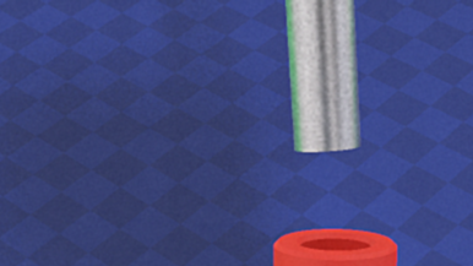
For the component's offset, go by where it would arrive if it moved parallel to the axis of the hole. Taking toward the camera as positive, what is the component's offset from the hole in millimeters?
-3 mm
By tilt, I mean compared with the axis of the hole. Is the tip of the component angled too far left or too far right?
Too far right
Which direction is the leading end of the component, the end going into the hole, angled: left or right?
right
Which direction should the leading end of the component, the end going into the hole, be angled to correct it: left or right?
left
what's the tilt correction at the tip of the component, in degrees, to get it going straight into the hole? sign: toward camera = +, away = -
-3.2°
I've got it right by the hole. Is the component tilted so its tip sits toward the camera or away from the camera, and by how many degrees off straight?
Tip toward the camera, 3.2°
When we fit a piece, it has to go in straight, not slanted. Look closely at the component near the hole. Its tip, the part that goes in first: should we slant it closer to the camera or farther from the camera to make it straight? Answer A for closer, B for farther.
B
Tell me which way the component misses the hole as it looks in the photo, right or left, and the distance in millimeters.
Left, 1 millimeter
